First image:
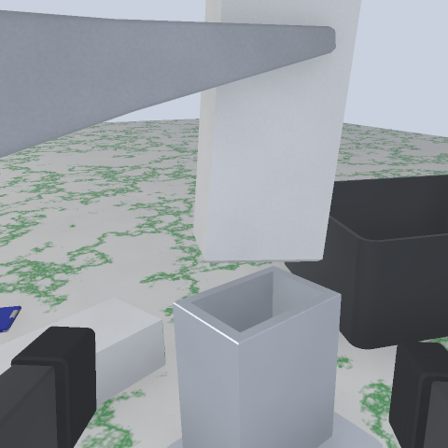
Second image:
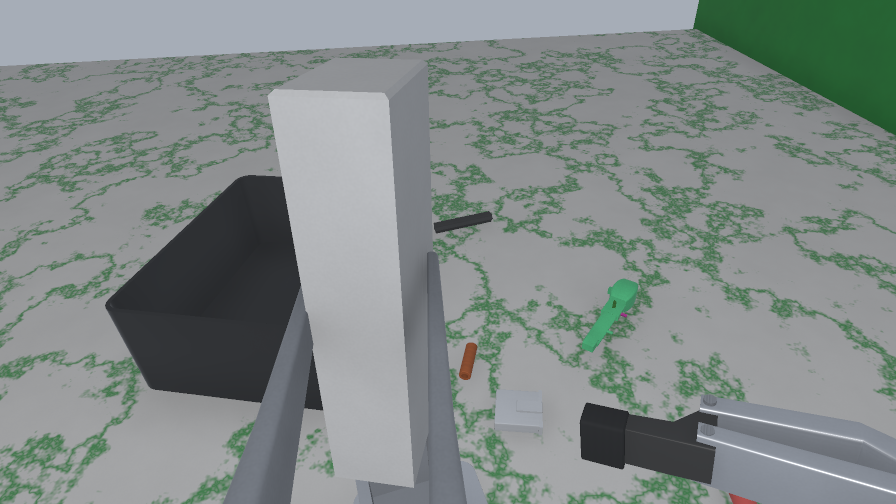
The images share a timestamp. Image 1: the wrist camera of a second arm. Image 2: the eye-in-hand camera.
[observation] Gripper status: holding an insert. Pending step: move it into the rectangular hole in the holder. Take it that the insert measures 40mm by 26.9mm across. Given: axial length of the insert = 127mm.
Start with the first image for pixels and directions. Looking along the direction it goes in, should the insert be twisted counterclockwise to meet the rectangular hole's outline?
Yes.

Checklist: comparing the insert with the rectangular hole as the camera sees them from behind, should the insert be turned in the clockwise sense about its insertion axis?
No

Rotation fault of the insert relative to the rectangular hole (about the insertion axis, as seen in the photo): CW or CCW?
CW

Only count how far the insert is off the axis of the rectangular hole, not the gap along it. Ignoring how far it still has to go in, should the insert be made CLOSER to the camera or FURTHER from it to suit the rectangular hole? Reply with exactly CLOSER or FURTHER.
CLOSER

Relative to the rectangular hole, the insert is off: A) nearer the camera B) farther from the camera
B

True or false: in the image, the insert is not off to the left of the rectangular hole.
False

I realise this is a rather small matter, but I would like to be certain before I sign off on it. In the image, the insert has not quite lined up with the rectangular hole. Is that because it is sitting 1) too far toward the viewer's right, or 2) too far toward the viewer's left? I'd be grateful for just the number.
2

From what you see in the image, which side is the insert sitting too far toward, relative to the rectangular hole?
The left

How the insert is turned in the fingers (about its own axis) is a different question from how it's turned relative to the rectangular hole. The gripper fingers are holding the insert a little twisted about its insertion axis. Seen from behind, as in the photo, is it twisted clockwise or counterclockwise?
Clockwise

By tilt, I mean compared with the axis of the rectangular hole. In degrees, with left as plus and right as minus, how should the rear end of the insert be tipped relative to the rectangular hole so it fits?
+6°
